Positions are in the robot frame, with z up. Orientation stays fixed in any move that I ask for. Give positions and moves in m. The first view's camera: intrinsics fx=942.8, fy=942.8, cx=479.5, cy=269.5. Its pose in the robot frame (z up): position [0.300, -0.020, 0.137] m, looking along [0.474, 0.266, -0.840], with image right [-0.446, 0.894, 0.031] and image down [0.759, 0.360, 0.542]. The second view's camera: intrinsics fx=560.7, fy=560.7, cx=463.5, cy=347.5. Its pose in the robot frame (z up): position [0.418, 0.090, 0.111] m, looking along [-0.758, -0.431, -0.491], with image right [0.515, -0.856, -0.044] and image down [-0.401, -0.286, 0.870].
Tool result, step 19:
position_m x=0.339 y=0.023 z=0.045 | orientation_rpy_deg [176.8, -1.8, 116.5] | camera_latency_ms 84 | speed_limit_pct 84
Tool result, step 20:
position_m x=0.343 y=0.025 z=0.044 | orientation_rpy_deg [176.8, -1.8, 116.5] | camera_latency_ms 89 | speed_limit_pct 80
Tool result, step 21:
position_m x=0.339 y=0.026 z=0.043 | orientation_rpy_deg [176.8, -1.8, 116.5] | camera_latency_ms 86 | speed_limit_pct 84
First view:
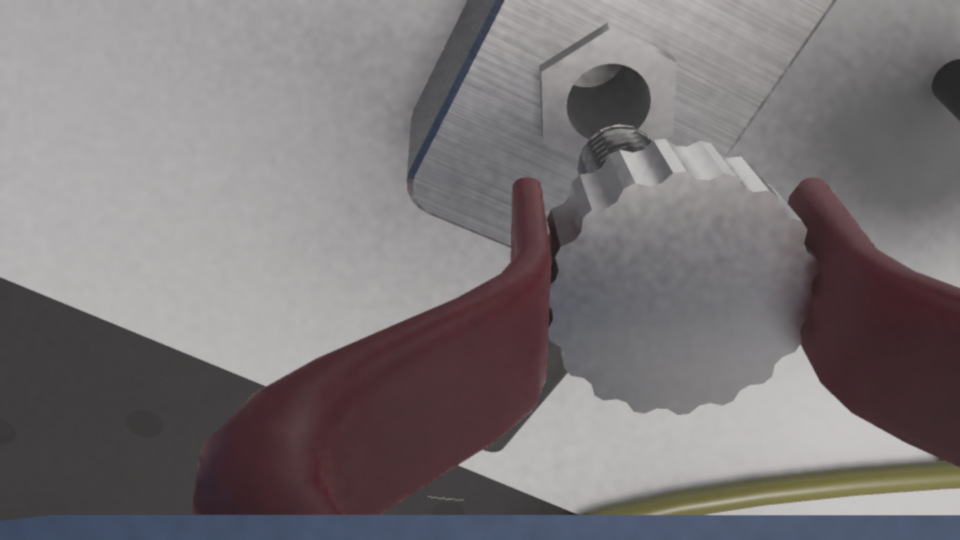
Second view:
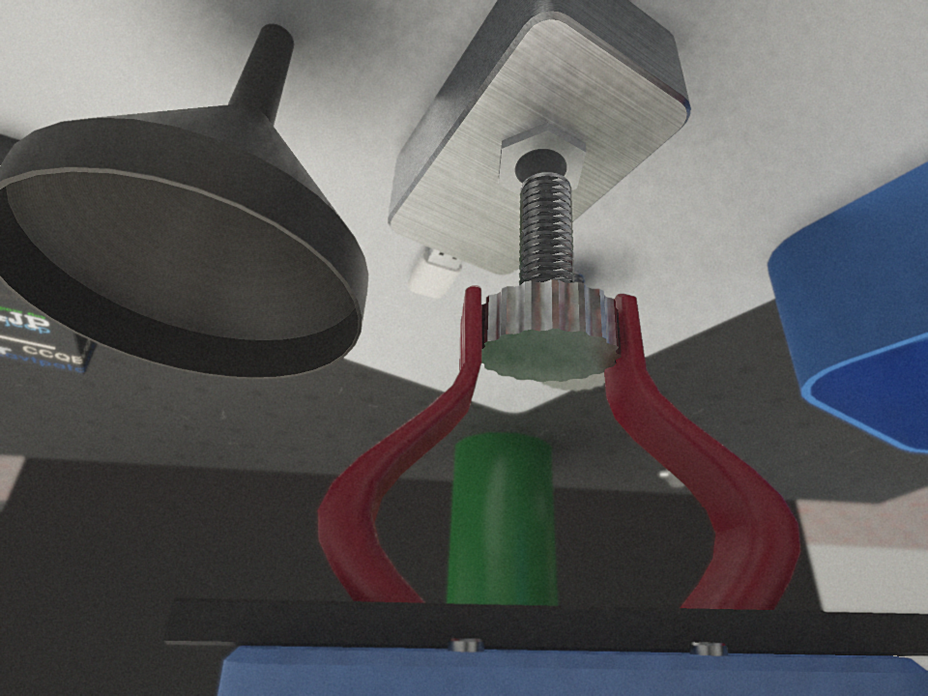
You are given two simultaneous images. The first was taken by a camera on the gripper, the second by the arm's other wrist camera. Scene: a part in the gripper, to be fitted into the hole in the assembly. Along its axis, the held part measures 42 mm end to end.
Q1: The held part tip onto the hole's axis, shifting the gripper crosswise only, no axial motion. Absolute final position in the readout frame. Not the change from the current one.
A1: x=0.335 y=0.024 z=0.043
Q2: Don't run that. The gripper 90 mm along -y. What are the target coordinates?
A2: x=0.339 y=-0.064 z=0.043
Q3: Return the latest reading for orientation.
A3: [176.8, -1.8, 116.5]
